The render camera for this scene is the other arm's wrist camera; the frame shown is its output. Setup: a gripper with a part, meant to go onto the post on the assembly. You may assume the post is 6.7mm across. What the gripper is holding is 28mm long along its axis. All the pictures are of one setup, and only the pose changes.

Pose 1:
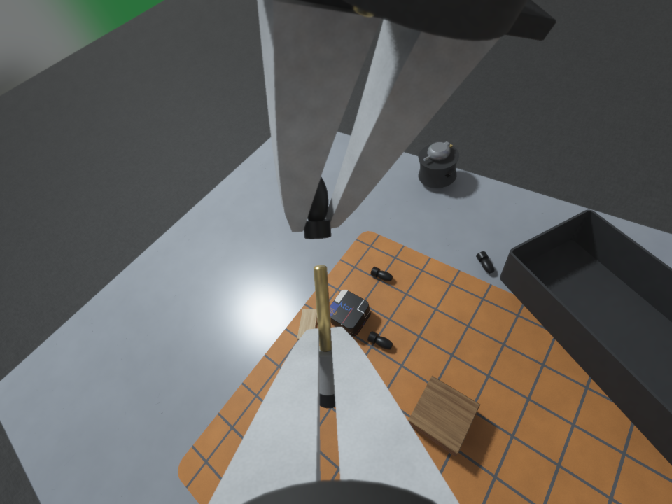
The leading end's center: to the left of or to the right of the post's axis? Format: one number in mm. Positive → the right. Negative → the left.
0.0

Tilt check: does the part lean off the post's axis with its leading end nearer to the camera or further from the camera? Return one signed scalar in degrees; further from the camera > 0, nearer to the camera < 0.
0.0

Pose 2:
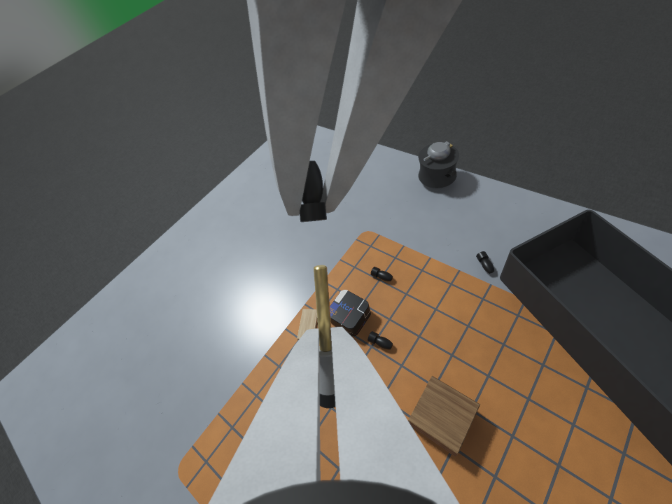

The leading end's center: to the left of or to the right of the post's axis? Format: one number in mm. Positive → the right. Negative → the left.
-1.5

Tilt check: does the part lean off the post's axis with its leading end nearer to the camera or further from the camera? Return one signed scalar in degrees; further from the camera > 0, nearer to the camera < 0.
-5.4

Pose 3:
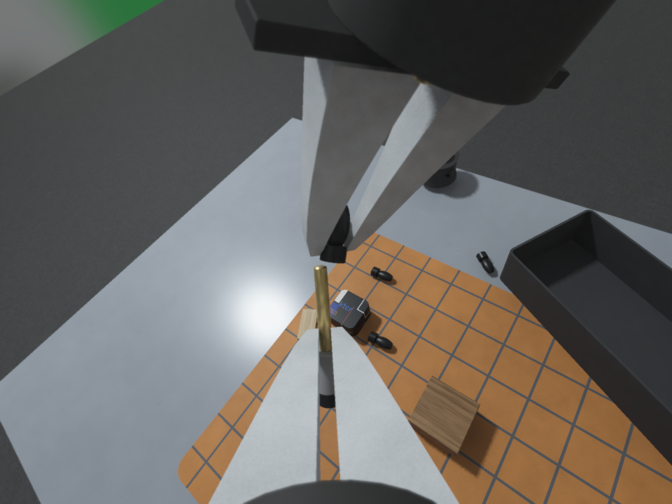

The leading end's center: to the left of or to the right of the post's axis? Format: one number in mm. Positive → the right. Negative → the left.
6.2

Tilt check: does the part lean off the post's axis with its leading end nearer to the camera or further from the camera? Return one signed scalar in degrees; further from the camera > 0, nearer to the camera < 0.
-4.1

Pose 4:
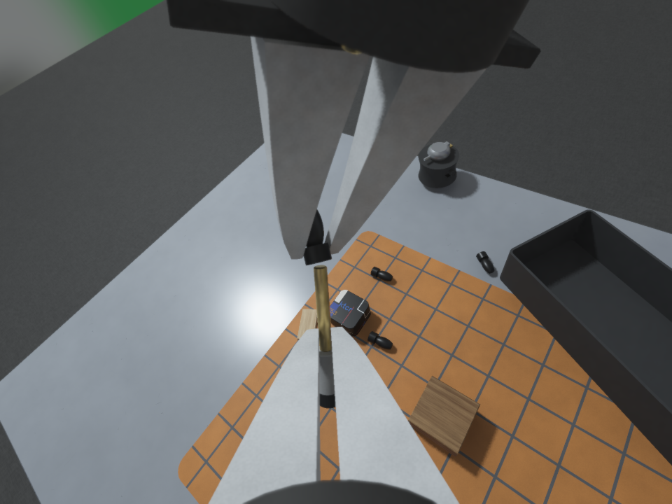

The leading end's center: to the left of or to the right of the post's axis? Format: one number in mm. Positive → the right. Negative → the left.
-0.4

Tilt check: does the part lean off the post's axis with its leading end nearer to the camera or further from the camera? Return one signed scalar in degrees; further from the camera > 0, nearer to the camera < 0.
-9.5

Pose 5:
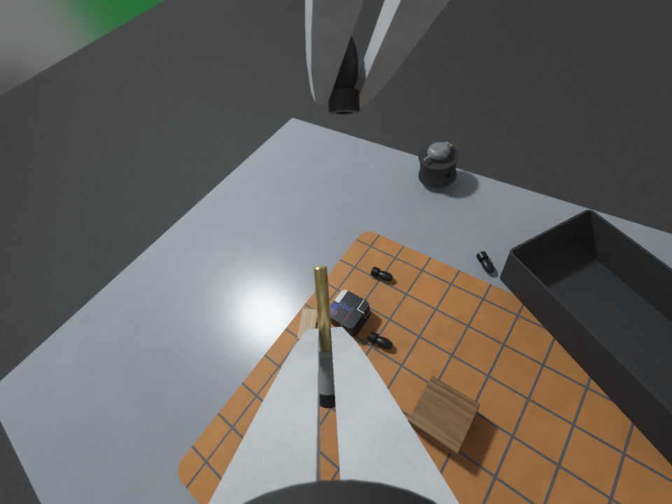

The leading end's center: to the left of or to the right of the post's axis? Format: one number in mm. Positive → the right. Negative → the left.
15.4

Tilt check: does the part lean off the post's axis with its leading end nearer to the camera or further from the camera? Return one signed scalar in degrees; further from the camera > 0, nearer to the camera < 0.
4.6

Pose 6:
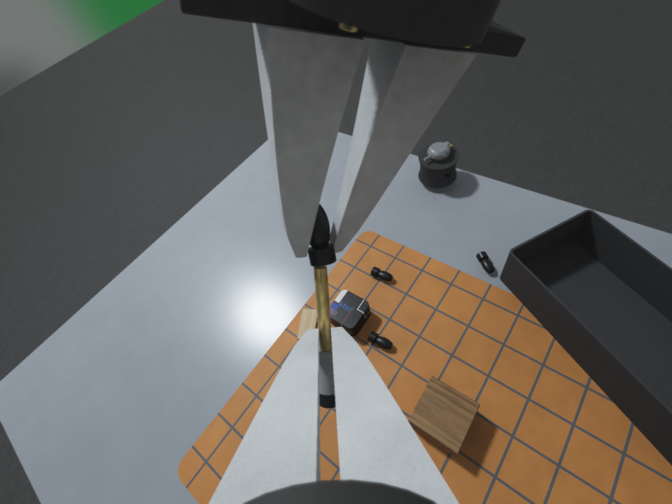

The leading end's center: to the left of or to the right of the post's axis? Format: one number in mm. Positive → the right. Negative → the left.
1.8

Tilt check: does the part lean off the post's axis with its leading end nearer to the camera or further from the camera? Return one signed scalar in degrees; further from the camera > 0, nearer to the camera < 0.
2.4
